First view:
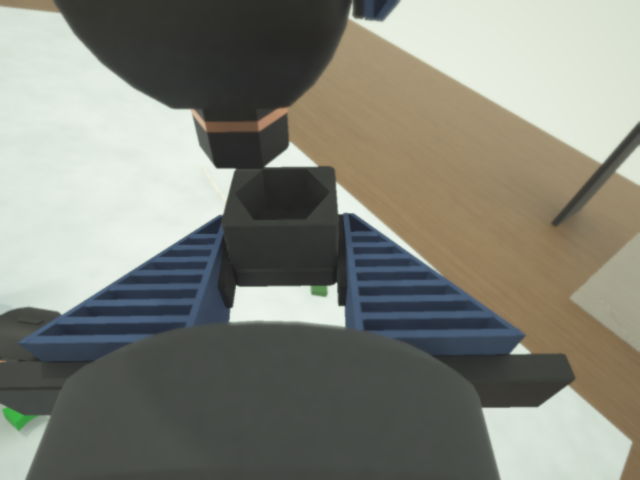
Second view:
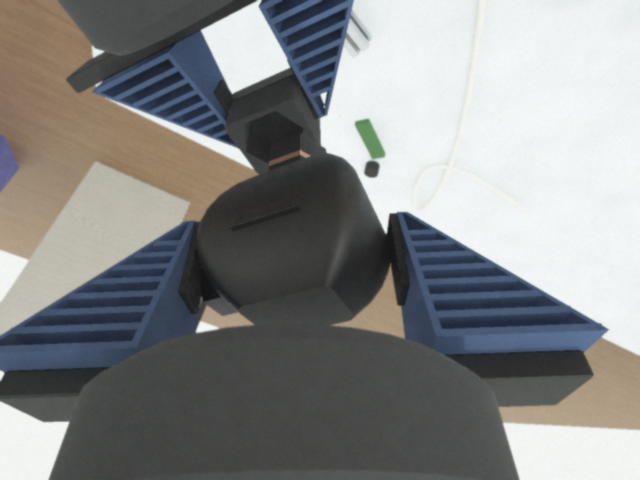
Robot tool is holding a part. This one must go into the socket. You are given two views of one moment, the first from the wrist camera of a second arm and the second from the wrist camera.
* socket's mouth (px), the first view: (282, 192)
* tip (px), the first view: (244, 149)
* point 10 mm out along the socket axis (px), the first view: (279, 159)
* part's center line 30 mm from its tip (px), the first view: (224, 9)
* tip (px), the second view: (297, 157)
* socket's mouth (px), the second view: (274, 140)
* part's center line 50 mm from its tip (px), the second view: (297, 279)
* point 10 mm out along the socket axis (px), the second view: (272, 157)
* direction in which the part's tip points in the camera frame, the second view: [-0.03, -0.79, 0.61]
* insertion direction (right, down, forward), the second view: [-0.02, -0.77, 0.64]
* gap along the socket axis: 11 mm
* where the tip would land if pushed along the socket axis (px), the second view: (298, 138)
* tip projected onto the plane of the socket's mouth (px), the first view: (250, 187)

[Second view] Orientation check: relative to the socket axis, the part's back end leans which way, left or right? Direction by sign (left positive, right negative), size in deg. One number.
-1

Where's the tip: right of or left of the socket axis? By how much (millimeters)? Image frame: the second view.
right, 9 mm

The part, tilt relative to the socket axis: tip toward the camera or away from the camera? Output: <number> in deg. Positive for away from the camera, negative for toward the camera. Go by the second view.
-2

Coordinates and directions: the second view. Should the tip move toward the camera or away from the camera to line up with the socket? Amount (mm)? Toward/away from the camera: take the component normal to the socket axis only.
away, 2 mm

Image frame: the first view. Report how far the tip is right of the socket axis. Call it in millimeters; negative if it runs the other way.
-8
